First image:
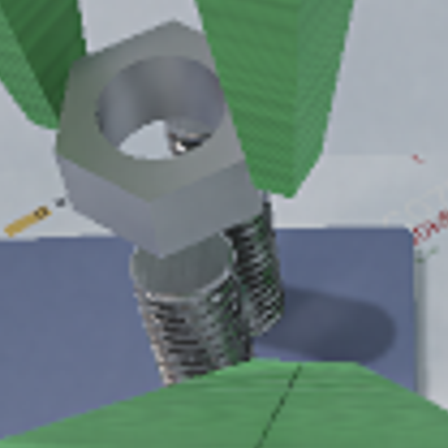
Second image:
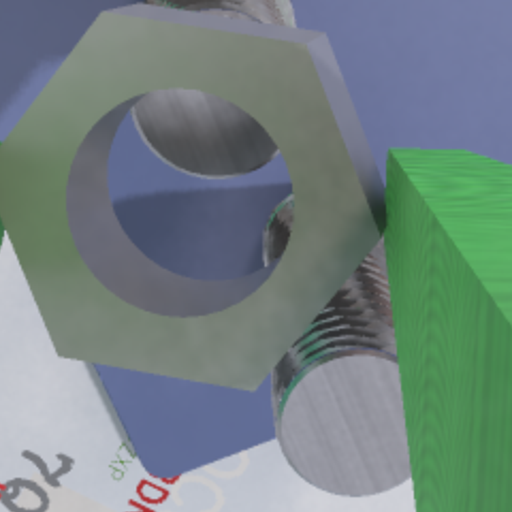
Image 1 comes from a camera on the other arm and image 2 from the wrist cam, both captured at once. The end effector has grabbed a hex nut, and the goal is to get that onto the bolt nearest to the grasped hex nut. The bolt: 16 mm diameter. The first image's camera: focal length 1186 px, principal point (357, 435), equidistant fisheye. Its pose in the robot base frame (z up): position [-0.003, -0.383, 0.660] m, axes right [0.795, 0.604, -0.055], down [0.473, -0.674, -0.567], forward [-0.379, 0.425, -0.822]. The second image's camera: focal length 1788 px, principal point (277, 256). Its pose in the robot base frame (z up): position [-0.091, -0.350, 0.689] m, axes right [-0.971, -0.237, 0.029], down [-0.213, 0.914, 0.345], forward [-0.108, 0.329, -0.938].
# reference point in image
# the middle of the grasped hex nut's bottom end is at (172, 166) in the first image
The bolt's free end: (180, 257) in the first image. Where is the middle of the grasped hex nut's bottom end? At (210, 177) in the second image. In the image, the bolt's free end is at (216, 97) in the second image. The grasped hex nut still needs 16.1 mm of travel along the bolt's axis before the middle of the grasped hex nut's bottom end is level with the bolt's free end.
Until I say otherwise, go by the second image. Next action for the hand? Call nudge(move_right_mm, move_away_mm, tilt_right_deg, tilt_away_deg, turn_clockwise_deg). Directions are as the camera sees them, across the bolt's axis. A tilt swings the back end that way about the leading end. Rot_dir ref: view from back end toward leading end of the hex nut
nudge(0.4, -2.3, 9, 9, 0)
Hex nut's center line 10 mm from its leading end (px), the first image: (164, 122)
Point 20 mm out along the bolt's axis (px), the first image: (156, 155)
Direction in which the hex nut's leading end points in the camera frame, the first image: [-0.02, 0.38, 0.93]
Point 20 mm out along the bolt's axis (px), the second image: (215, 165)
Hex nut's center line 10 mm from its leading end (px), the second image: (187, 196)
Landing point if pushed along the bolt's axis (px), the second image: (211, 122)
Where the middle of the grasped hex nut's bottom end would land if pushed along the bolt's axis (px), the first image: (191, 247)
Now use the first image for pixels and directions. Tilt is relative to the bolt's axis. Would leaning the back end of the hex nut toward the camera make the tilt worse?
Yes
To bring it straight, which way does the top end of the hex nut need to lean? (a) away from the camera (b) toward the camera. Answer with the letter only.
a
